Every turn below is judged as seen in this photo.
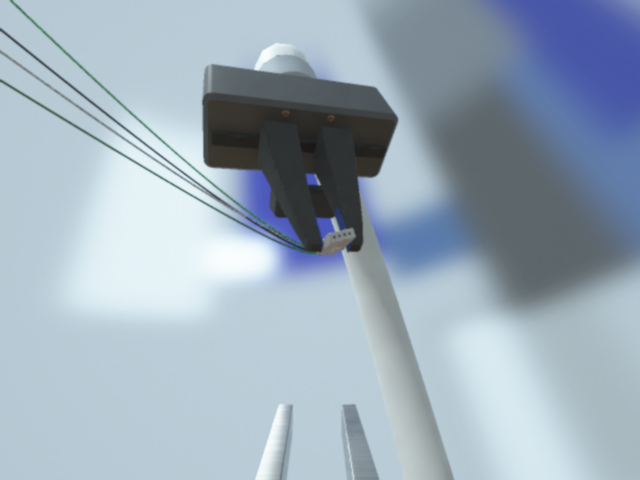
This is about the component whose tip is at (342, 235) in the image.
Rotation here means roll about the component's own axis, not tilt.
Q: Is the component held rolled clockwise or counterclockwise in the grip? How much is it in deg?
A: 13° counterclockwise
